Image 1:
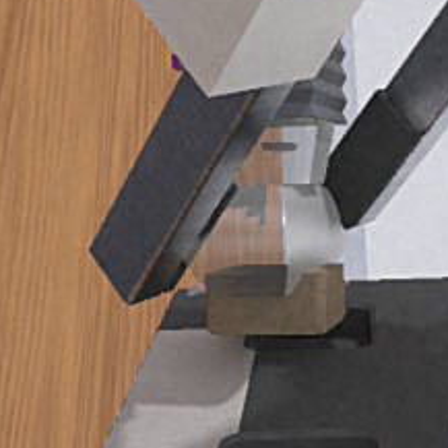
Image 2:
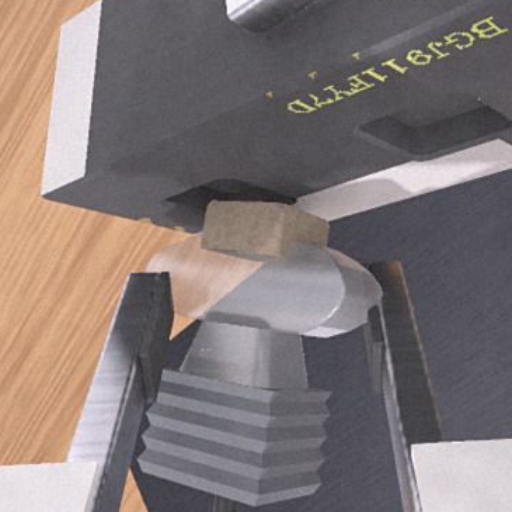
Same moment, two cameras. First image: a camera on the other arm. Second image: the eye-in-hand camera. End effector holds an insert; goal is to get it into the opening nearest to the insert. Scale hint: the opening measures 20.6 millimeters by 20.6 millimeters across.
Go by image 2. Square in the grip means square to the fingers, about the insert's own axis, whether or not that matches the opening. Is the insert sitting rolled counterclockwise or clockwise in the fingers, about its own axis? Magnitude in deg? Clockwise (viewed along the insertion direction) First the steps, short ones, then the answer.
Across its tip, its midline runs from (234, 209) to (307, 212)
Square in the fingers, that would run from (225, 205) to (314, 217)
So it's rolled about 33° counterclockwise
Final answer: 33° counterclockwise
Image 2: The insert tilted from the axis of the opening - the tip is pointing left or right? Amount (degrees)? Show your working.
Tip at (270, 211)
50 mm back along its center line: (230, 469)
If it were straight, that would be at (273, 476)
The difference has a component of 43.2 px left
At about 5.4 px/mm, that's 43.2 / 5.4 = 8.0 mm
Its rear end leans asin(8.0 / 50) = 9° that way, so its tip points right
Final answer: 9° right
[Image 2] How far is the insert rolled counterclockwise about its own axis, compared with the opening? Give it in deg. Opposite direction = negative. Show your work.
Across its tip, its midline runs from (234, 209) to (307, 212)
Matched to the opening, that would run from (239, 211) to (302, 210)
So it's rolled about 10° clockwise
Final answer: -10
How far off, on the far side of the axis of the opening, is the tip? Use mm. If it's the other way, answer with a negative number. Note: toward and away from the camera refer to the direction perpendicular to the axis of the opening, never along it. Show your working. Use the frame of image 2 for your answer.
Image 2: tip at (270, 211), opening at (229, 202)
Image 1: tip at (279, 326), opening at (312, 324)
Let g be the gap along the axis, d the offset away from image 2's camera, and s the offset to the right in image 2
s ≈ 8.5 mm
In image 2 it looks 1.9 mm out along the axis: 0.95 g + 0.32 d - 0.01 s = 1.9
In image 1 it looks -5.5 mm across the axis (right is positive): -0.66 d - 0.75 s = -5.5
Solving: g = 2.5 mm, d = -1.3 mm
Final answer: -1.3
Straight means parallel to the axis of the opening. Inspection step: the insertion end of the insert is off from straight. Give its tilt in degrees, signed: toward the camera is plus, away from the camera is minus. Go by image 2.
10°
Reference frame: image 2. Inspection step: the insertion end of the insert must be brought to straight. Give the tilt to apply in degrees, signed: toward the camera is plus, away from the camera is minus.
-10°
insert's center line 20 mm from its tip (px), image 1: (274, 206)
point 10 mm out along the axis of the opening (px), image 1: (309, 270)
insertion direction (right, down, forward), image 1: [0.02, 0.95, 0.32]
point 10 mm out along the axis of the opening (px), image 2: (229, 248)
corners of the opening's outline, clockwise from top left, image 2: (159, 203), (226, 178), (298, 200), (231, 222)
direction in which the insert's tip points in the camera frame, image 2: [0.13, -0.95, 0.27]
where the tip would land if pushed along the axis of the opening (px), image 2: (269, 199)
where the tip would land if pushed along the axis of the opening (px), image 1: (279, 340)
